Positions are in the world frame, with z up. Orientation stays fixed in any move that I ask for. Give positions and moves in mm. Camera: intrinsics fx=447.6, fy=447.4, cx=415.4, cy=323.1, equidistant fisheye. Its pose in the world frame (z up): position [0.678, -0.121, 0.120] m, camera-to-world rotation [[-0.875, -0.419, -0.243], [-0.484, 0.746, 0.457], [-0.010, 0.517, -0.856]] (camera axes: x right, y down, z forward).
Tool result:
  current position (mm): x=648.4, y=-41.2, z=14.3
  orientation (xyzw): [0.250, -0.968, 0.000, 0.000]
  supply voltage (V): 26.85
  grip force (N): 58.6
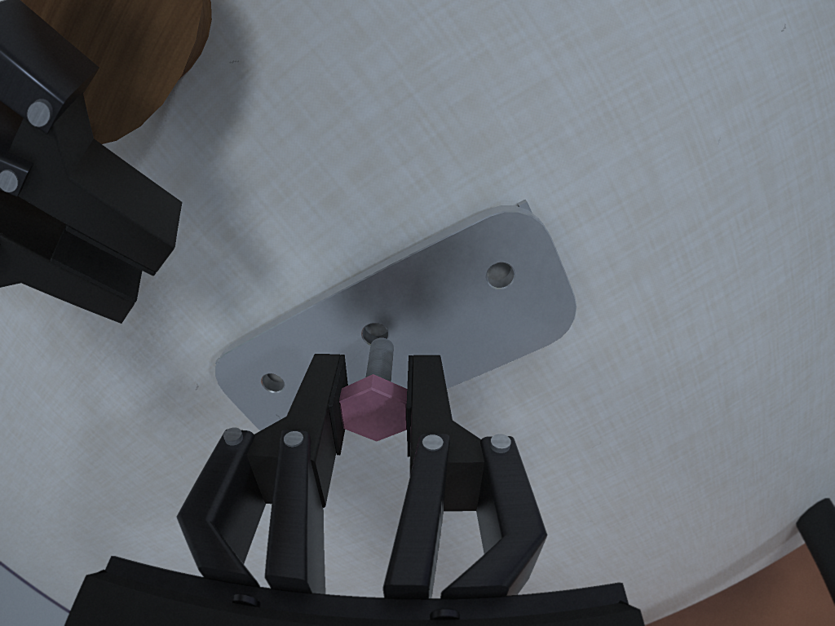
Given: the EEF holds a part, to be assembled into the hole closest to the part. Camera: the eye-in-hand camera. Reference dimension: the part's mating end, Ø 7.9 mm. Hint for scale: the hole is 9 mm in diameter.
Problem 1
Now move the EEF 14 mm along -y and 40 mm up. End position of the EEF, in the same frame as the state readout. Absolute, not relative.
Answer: x=648.4, y=-55.2, z=54.3
